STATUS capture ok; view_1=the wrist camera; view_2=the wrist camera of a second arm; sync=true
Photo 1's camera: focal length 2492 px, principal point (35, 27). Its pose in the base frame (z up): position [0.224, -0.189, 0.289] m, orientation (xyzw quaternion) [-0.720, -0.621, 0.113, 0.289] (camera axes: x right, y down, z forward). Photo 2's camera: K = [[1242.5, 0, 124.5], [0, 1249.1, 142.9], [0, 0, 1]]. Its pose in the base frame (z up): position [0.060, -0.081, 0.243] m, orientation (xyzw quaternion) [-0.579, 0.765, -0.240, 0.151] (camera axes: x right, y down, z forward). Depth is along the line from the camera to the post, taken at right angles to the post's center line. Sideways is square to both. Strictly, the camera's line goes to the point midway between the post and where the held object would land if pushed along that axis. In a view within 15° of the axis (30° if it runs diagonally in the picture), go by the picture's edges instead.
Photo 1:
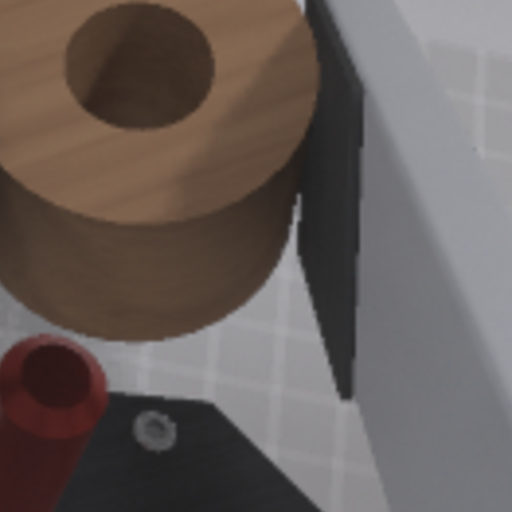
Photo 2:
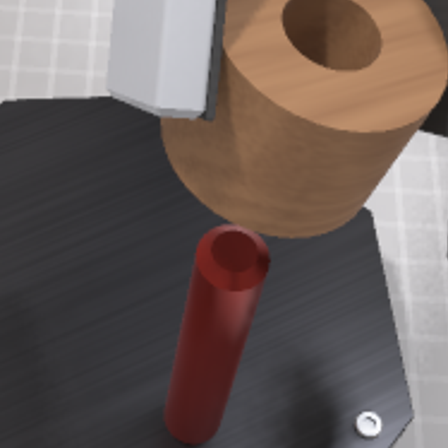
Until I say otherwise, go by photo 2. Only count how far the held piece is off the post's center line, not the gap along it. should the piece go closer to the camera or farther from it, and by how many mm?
farther from the camera, 1.4 mm

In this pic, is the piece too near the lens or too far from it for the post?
Too near

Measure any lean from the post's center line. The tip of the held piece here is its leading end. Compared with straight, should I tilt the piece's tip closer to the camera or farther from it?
Farther from the camera.

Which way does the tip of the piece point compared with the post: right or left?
Left
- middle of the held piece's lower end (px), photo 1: (130, 195)
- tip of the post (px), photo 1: (56, 376)
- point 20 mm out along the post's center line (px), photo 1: (104, 272)
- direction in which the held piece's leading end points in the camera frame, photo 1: [0.00, 0.53, 0.85]
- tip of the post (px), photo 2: (234, 251)
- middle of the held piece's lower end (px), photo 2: (268, 142)
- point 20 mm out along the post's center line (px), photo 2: (253, 176)
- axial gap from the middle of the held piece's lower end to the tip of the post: 30.4 mm
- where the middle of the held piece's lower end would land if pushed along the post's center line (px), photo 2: (237, 260)
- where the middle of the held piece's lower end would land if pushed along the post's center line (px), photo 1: (54, 360)

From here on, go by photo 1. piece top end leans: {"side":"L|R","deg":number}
{"side":"L","deg":9.5}

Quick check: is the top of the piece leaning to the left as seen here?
Yes.
